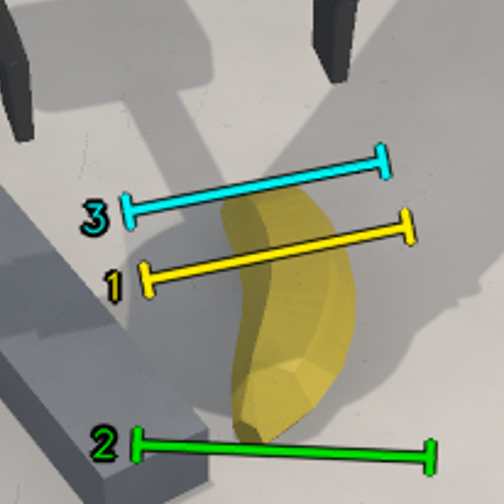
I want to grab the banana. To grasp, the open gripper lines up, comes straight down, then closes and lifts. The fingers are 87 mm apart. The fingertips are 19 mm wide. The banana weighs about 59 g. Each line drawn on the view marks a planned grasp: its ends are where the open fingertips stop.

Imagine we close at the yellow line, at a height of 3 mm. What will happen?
It's held firmly, and lifts cleanly.
